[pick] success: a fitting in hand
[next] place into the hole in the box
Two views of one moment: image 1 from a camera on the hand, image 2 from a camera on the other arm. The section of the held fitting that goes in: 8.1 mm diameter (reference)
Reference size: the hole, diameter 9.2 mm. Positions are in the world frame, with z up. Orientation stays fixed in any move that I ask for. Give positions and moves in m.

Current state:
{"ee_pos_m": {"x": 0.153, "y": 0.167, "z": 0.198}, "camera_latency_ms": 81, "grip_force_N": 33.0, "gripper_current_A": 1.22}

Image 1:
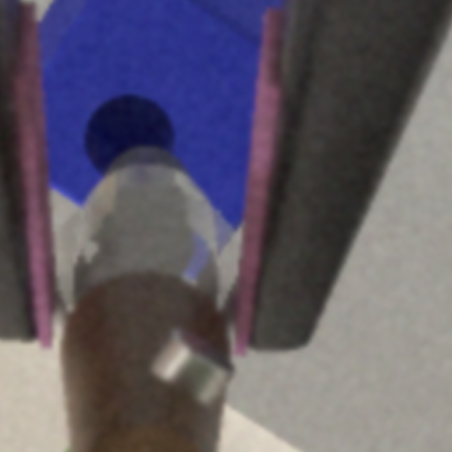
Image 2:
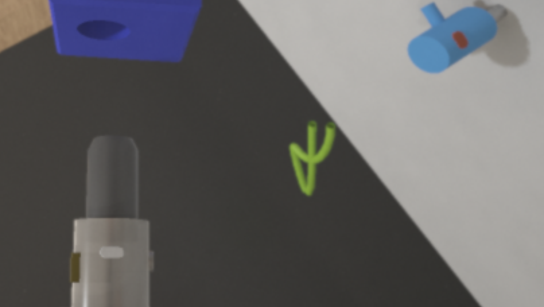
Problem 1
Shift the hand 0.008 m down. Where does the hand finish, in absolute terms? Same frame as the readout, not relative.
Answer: {"x": 0.153, "y": 0.167, "z": 0.190}

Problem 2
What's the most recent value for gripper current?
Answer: 1.22 A
